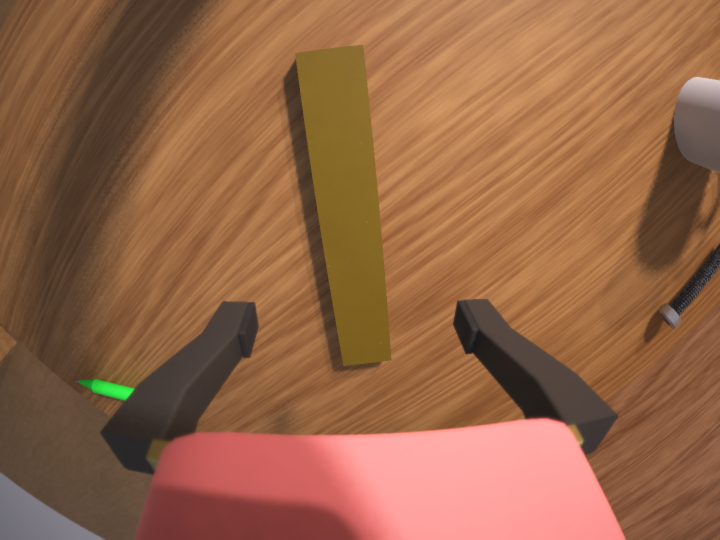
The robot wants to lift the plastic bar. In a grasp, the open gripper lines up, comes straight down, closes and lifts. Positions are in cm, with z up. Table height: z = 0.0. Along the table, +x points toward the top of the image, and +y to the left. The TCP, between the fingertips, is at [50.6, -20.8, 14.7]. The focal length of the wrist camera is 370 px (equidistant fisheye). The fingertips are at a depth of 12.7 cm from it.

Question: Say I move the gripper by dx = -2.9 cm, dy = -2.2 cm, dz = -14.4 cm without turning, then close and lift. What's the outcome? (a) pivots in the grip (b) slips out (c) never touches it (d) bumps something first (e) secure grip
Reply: d
